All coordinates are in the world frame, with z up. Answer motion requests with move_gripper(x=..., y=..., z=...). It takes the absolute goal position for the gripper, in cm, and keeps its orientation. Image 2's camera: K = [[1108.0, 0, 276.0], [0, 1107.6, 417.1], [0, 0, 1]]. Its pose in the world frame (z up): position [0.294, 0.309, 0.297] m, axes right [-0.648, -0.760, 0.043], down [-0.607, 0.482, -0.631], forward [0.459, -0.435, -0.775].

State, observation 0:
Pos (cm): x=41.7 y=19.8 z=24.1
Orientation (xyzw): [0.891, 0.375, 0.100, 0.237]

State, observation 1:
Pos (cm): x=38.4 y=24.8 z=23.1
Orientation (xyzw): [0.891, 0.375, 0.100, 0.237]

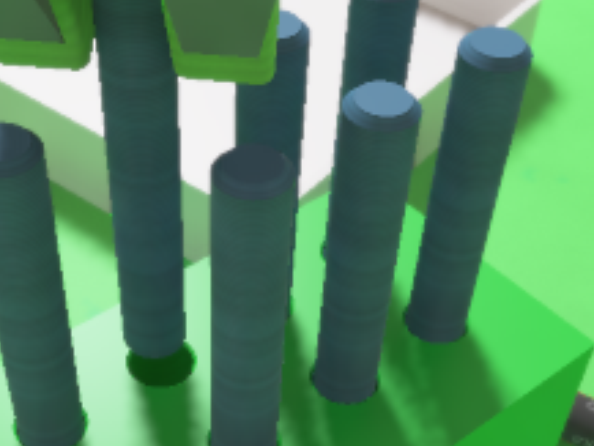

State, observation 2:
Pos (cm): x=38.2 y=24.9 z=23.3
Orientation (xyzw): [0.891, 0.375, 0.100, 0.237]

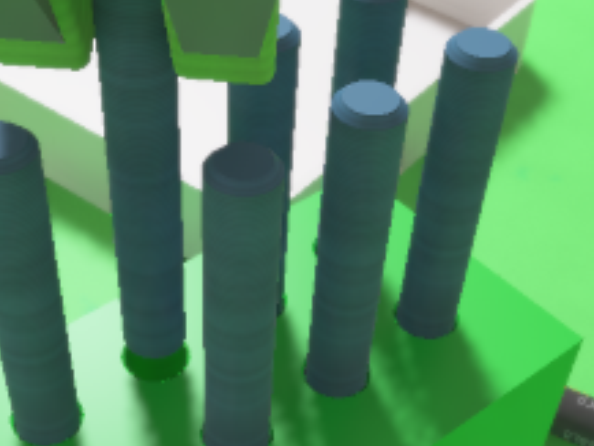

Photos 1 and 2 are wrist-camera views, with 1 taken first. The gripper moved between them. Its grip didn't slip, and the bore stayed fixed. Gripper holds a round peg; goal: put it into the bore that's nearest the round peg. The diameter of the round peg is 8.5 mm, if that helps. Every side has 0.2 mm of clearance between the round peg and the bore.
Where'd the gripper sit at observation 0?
x=41.7 y=19.8 z=24.1

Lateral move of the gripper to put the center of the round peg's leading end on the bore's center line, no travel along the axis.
move_gripper(x=38.2, y=24.9, z=23.3)

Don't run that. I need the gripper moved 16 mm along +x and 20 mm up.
move_gripper(x=39.8, y=24.9, z=25.3)
